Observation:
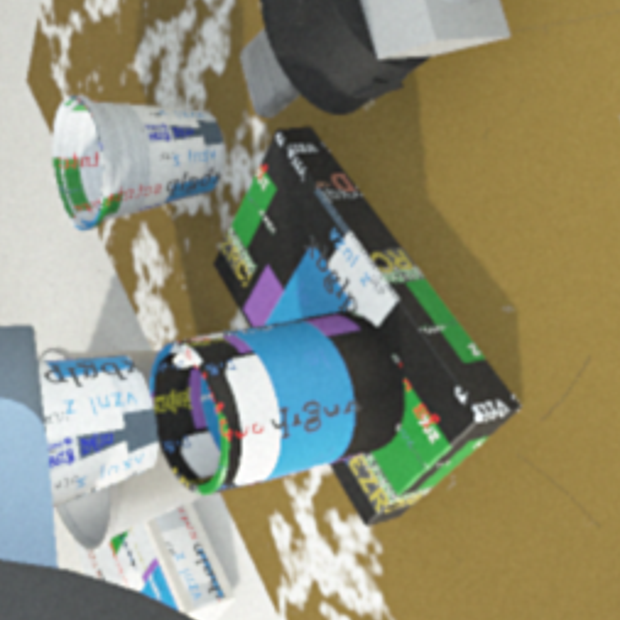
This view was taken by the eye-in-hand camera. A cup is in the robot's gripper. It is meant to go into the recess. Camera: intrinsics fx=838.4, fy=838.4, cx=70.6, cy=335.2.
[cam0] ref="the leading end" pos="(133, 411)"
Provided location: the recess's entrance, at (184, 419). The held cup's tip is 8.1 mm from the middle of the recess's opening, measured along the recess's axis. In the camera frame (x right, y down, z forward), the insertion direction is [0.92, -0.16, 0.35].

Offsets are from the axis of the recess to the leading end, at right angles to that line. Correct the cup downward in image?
Yes
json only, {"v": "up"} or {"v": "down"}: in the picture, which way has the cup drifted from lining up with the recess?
{"v": "up"}
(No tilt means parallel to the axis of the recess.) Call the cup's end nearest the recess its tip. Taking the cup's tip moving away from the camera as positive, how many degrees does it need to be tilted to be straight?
5°
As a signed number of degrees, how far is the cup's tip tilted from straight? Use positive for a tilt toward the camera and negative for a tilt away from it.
+5°
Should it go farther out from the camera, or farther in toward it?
Farther in toward the camera, 5 mm.
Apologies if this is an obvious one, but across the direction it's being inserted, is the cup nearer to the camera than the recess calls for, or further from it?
further
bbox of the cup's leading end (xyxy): [112, 354, 157, 468]
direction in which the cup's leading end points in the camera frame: [0.94, -0.19, 0.27]
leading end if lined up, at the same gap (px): (147, 427)
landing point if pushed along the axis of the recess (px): (169, 404)
